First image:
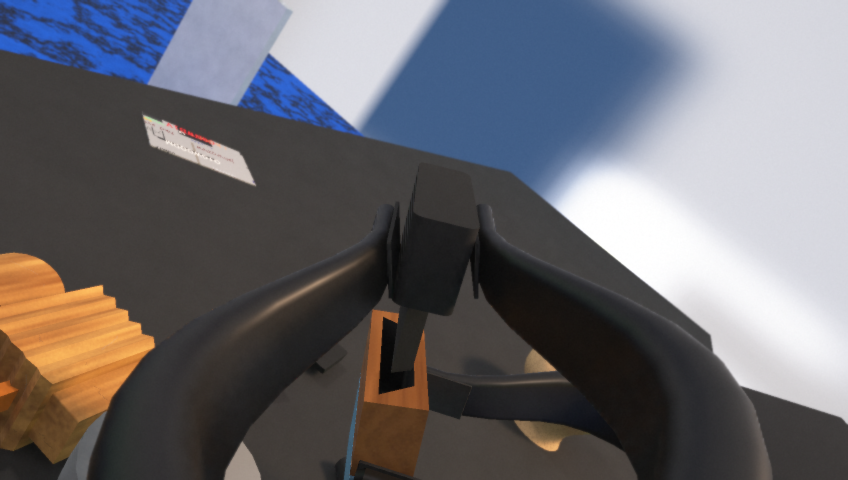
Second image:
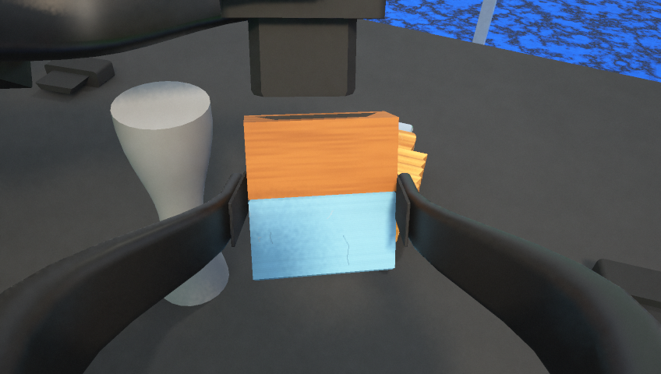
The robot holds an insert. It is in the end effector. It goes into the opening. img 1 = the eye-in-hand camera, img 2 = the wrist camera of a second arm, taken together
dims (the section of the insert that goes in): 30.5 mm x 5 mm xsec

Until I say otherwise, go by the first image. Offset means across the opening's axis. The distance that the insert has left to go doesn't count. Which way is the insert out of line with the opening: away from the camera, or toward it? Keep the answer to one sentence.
It is out of line toward the camera.
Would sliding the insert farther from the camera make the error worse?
No
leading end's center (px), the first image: (404, 343)
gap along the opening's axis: 6 mm
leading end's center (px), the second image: (304, 95)
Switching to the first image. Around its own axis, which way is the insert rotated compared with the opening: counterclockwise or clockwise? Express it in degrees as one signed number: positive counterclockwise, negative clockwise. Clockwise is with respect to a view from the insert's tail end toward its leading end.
-3.5
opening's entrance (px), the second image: (319, 116)
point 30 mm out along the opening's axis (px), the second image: (317, 8)
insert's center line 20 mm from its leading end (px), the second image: (303, 22)
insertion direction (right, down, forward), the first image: [-0.19, 0.91, 0.36]
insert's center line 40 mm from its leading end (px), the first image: (444, 196)
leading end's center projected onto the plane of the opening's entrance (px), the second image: (304, 117)
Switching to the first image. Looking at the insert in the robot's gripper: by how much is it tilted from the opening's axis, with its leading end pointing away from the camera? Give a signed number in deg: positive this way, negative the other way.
-0.9
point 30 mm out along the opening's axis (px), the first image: (418, 251)
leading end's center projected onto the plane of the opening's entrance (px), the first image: (399, 363)
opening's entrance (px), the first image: (397, 353)
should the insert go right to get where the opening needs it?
no
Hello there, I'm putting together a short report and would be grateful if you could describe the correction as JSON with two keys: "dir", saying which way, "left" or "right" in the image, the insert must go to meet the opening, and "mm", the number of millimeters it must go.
{"dir": "left", "mm": 1}
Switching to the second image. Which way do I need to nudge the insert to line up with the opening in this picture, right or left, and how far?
Right, 4 mm
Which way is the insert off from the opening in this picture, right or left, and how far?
Left, 4 mm
